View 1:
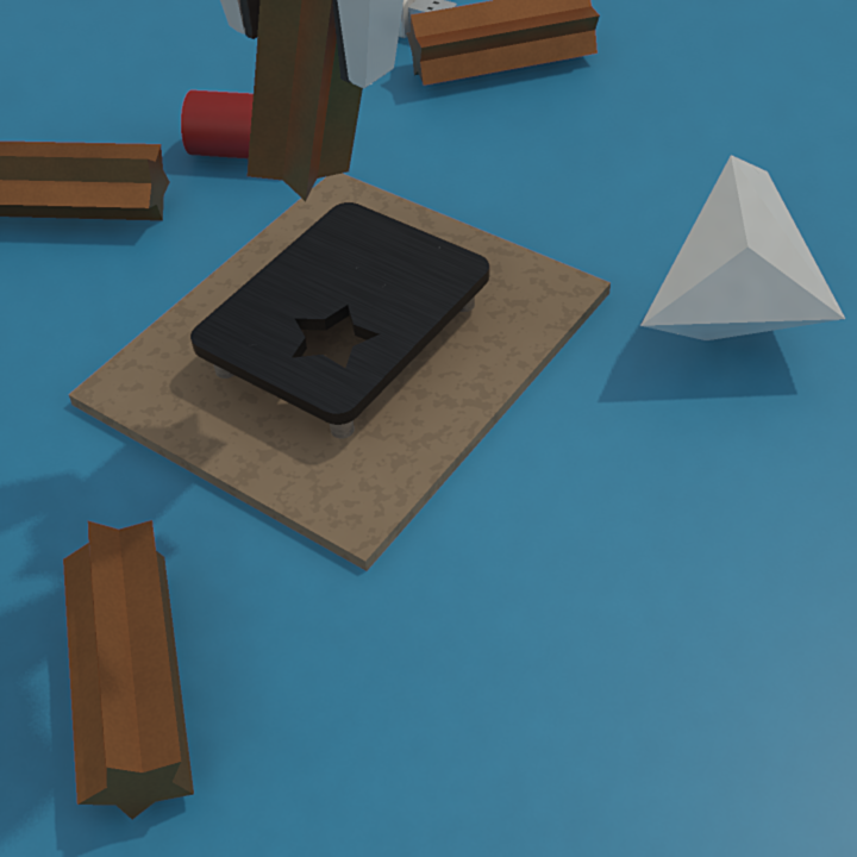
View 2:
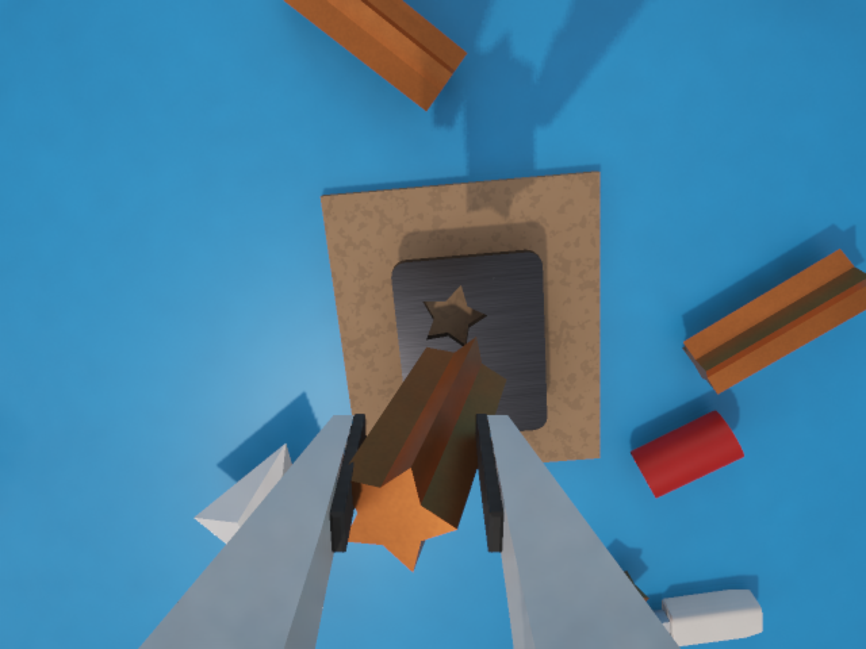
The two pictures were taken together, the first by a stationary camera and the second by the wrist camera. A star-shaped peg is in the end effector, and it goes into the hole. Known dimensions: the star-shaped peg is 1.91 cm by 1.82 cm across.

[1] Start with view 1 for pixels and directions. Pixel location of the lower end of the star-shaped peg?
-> (295, 162)
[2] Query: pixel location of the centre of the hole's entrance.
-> (331, 336)
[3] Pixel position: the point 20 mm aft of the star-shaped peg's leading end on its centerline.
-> (305, 78)
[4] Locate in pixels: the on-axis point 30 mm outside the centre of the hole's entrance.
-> (316, 225)
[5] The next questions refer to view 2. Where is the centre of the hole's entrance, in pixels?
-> (452, 318)
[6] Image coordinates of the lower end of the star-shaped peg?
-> (461, 374)
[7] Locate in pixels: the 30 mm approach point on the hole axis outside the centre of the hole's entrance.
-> (456, 357)
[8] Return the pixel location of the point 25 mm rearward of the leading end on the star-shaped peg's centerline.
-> (434, 431)
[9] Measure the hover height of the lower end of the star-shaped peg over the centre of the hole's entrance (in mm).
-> 46.4
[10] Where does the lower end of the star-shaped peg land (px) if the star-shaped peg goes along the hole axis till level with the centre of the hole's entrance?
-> (455, 310)
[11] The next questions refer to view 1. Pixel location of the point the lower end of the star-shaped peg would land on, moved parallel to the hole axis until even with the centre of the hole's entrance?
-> (321, 341)
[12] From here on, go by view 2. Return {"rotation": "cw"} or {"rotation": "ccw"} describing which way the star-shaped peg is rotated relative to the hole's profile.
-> {"rotation": "cw"}
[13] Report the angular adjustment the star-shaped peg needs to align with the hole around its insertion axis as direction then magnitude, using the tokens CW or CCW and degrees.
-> CCW 5
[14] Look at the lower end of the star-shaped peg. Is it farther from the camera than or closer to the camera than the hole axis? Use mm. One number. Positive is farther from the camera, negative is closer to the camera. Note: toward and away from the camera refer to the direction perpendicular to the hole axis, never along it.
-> -2.4
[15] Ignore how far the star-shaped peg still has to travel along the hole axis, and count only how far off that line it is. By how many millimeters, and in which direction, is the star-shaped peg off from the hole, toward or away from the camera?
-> 2.4 mm toward the camera
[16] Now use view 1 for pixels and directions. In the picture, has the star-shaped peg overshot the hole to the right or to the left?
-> It has overshot to the left.
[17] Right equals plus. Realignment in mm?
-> 2.3 mm
